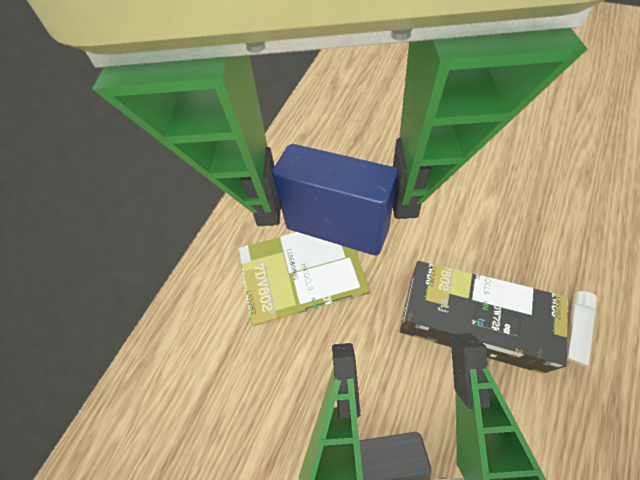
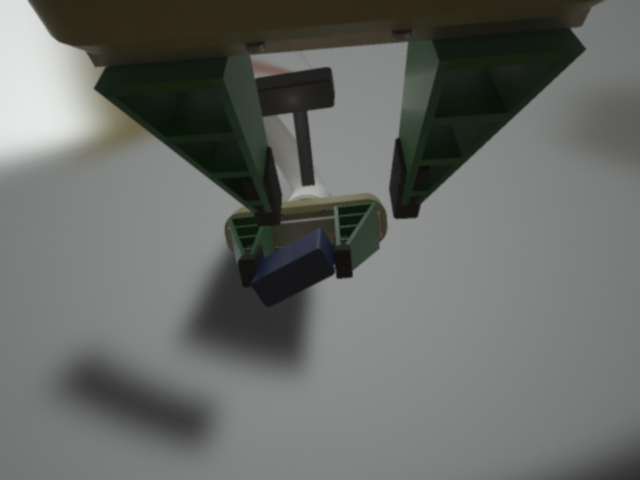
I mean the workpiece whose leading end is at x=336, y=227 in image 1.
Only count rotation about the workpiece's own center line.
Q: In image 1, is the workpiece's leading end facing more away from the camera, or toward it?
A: Away
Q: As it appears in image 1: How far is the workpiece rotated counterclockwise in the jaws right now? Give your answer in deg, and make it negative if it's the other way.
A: -23.0
